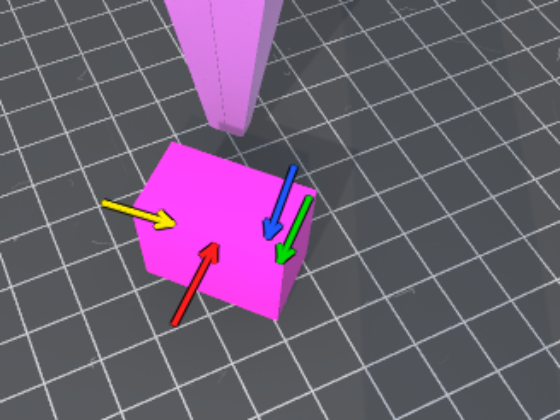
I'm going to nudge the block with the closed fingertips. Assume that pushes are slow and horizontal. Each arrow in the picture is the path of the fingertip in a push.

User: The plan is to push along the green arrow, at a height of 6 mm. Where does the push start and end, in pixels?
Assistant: From [309, 197] to [280, 261]

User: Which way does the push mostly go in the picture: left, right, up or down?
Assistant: down

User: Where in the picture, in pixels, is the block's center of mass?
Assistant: [226, 233]

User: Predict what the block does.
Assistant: It slides, and turns clockwise by about 25° (seen from above).
